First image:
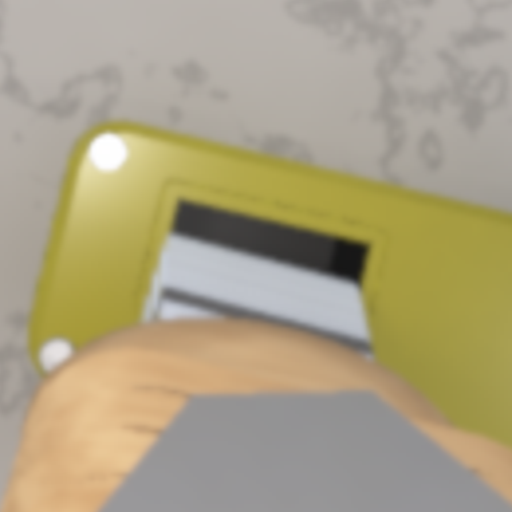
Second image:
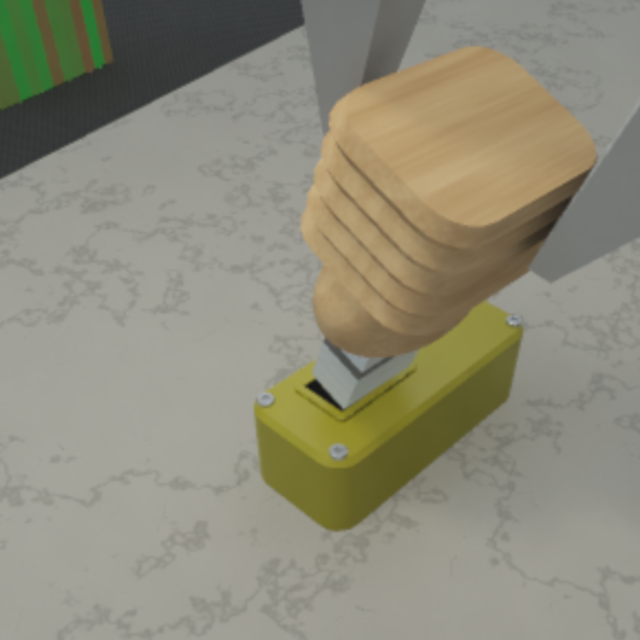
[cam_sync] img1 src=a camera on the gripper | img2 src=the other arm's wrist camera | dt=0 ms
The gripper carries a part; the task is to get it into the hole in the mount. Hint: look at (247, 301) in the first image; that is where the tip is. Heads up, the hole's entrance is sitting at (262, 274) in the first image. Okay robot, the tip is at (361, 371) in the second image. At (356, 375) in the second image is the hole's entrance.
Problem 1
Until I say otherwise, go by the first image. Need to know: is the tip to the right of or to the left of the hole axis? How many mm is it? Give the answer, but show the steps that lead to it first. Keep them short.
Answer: Tip at (247, 301), hole at (262, 274)
Gap along the axis ≈ 5.6 mm
Pushed straight in, it lands at (243, 296)
Its miss has a component of 19.6 px left
Scale that way ≈ 6.37 px/mm
Offset = 19.6 / 6.37 = 3.1 mm
=> 3.1 mm left
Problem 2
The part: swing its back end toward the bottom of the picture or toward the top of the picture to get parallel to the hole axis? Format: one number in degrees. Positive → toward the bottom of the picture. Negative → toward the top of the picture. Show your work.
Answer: Tip at (247, 301)
20 mm back along its center line: (251, 369)
If it were straight, that would be at (266, 321)
The difference has a component of 49.4 px toward the bottom of the picture
At about 7.4 px/mm, that's 49.4 / 7.4 = 6.7 mm
Its back end leans asin(6.7 / 20) = 20° that way, so its tip points toward the top of the picture
=> -20
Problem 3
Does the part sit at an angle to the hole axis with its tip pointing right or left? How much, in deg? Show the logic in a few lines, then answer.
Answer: Tip at (247, 301)
20 mm back along its center line: (251, 369)
If it were straight, that would be at (266, 321)
The difference has a component of 14.2 px left
At about 7.21 px/mm, that's 14.2 / 7.21 = 2.0 mm
Its back end leans asin(2.0 / 20) = 6° that way, so its tip points right
=> 6° right
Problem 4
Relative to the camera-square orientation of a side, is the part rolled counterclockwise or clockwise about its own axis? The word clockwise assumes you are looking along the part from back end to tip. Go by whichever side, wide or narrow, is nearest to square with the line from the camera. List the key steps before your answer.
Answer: Across its tip, its midline runs from (158, 277) to (336, 325)
Square to the camera, that would run from (154, 306) to (341, 296)
So it's rolled about 20° clockwise
=> Clockwise
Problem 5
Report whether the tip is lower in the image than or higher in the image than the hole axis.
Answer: Lower
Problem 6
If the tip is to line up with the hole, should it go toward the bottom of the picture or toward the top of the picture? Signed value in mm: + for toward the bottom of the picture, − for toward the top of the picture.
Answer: -3.3
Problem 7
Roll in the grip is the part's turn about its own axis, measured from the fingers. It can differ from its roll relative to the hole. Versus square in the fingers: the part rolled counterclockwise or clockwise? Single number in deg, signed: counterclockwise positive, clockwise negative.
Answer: -18
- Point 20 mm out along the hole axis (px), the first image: (282, 291)
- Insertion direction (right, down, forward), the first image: [-0.12, 0.08, 0.99]
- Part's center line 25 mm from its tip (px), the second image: (383, 324)
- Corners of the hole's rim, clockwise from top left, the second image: (303, 386), (370, 342), (408, 365), (341, 412)
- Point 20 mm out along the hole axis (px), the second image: (357, 326)
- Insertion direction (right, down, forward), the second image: [-0.06, 0.67, 0.74]
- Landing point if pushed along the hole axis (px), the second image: (360, 384)
